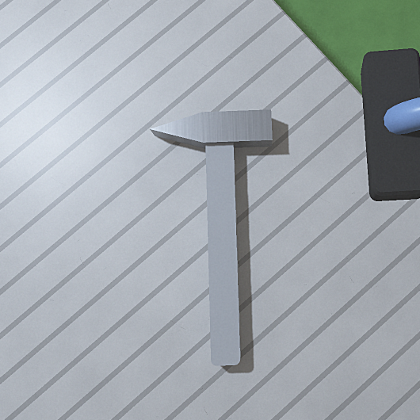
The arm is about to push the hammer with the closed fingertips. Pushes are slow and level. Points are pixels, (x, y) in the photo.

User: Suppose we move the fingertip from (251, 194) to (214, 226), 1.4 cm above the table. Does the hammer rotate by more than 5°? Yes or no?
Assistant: Yes
